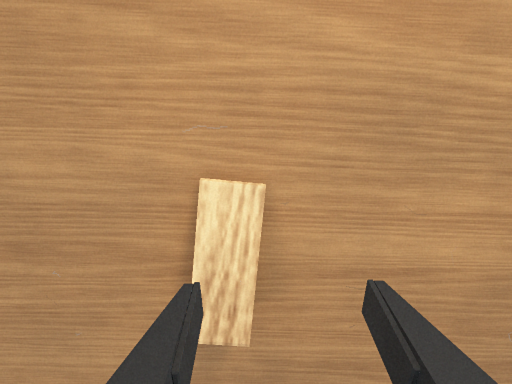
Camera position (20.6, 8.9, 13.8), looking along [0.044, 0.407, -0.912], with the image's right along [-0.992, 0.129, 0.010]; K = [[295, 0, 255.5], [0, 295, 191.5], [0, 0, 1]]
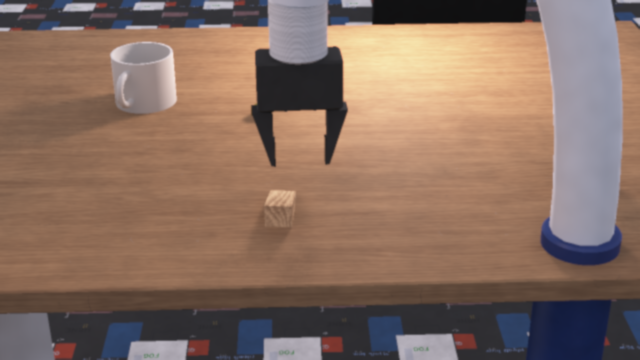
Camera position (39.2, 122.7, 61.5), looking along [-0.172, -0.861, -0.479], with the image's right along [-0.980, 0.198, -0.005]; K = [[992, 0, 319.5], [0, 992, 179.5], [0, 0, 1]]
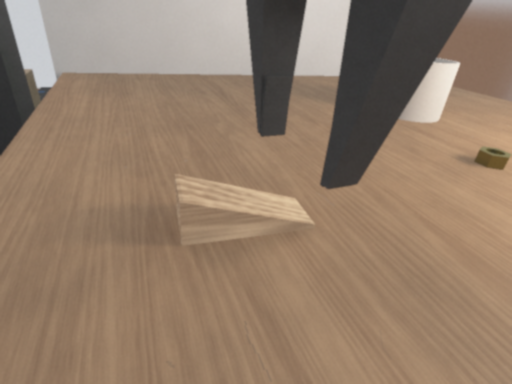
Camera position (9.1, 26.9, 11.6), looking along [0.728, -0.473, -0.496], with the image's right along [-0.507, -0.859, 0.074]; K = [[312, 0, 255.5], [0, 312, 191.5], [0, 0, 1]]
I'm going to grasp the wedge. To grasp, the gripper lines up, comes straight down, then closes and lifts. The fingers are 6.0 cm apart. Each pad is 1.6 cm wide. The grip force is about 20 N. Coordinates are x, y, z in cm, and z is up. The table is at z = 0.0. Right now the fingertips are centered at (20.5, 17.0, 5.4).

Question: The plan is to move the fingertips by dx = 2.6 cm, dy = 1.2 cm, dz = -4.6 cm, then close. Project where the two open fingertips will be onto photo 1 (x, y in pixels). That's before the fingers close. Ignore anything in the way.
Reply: (171, 256) and (284, 255)

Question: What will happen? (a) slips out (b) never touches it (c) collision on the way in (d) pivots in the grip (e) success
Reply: e
